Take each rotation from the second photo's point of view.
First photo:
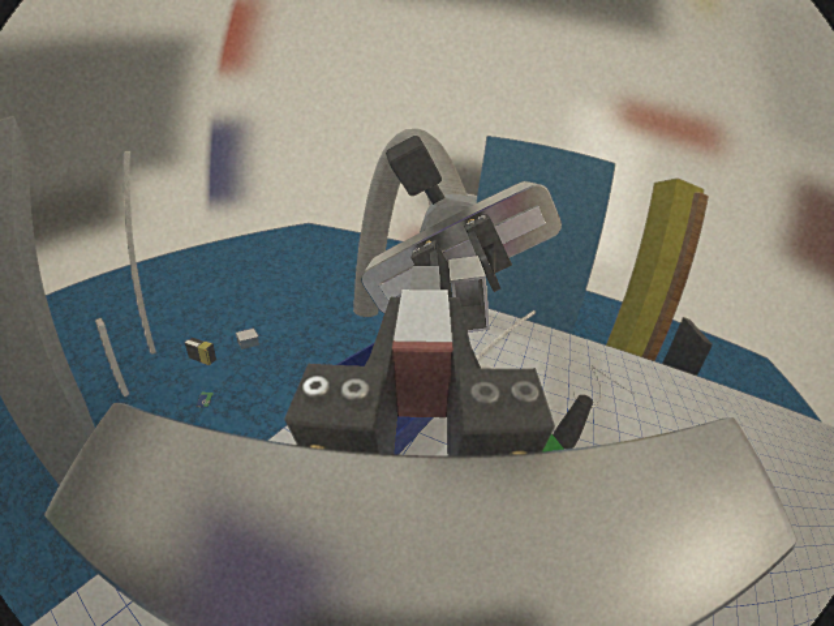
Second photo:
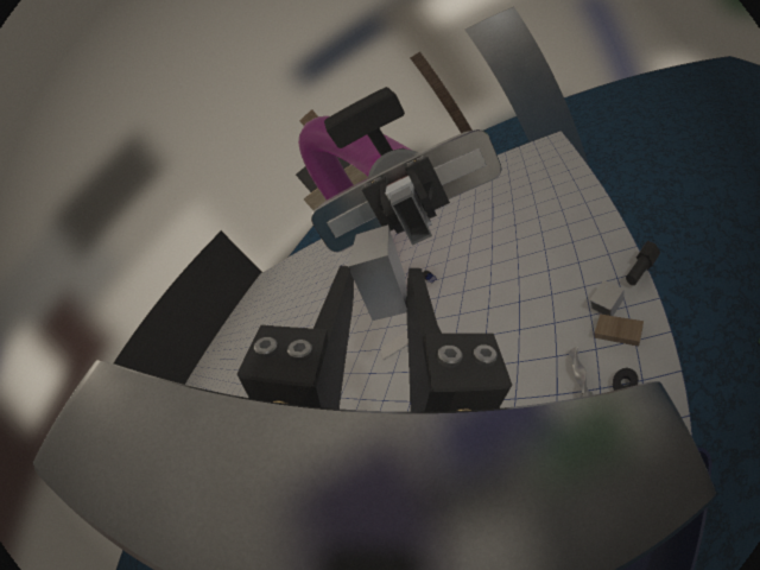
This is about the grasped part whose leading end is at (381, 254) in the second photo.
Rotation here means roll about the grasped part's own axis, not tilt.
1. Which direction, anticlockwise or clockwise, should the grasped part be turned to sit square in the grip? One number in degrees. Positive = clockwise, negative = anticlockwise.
+19.6

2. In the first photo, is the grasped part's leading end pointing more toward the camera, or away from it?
Toward

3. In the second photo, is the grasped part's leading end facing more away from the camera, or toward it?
Away

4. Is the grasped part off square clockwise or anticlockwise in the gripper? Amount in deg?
Anticlockwise, 19.6°
